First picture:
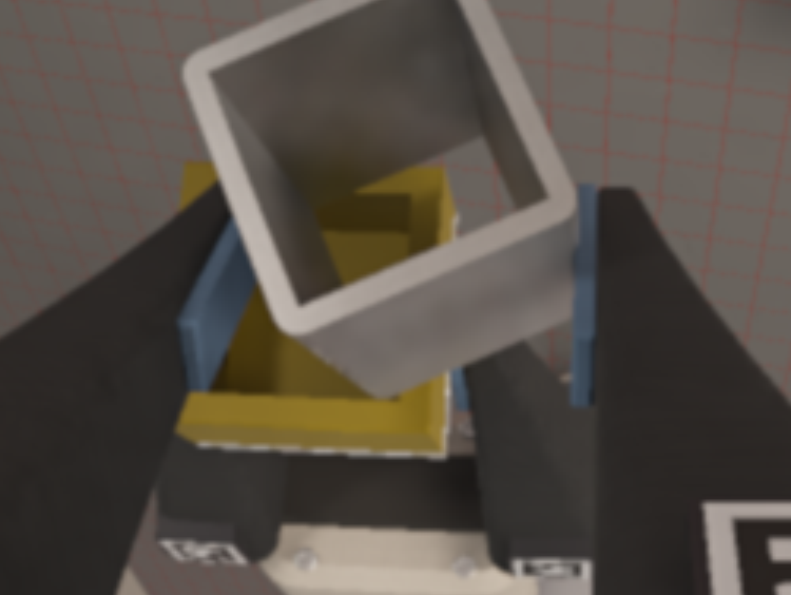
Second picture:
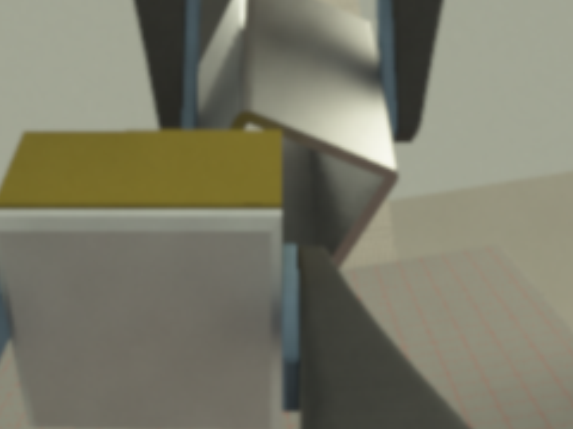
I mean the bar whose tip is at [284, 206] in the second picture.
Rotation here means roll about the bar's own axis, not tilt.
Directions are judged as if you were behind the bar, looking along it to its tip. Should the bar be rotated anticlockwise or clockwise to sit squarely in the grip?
Clockwise
